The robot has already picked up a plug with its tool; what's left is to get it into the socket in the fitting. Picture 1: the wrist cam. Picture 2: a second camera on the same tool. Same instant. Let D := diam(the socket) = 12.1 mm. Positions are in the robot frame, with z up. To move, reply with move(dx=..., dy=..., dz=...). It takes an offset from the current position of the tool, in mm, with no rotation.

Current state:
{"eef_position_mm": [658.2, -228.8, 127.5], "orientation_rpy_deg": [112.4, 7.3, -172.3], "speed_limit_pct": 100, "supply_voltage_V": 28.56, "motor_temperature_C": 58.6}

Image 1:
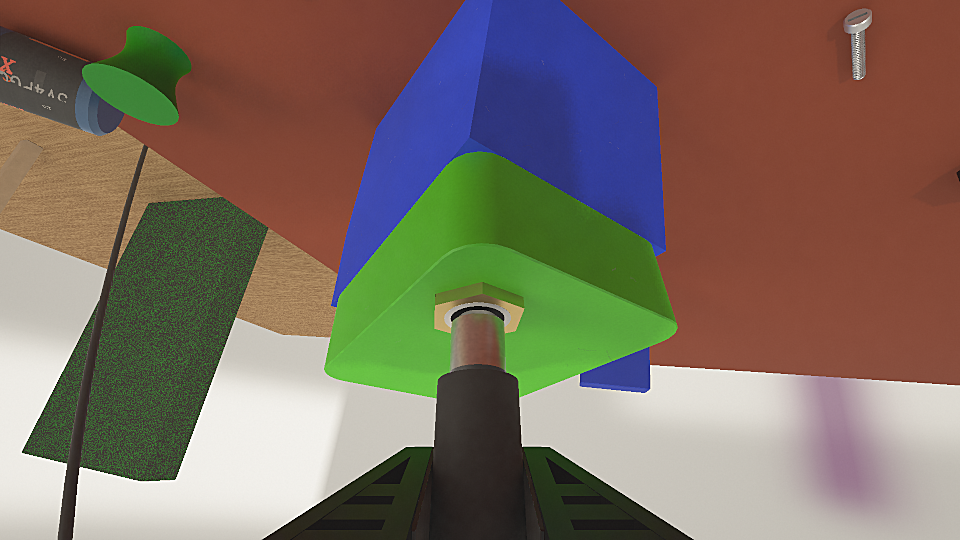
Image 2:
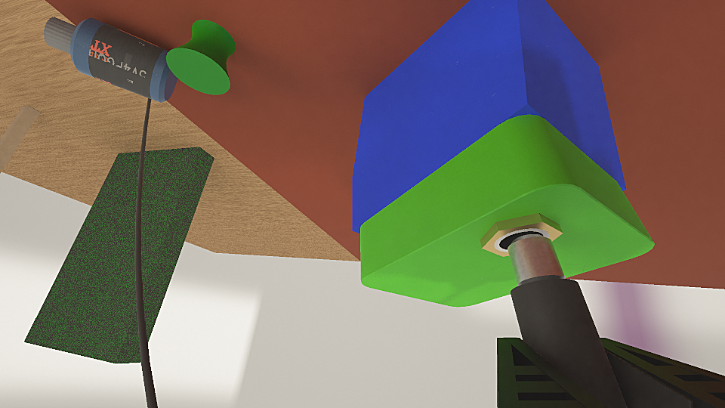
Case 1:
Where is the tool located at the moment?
[658.2, -228.8, 127.5]

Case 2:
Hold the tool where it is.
move(dx=0.0, dy=0.0, dz=0.0)

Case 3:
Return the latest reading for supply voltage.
28.56 V
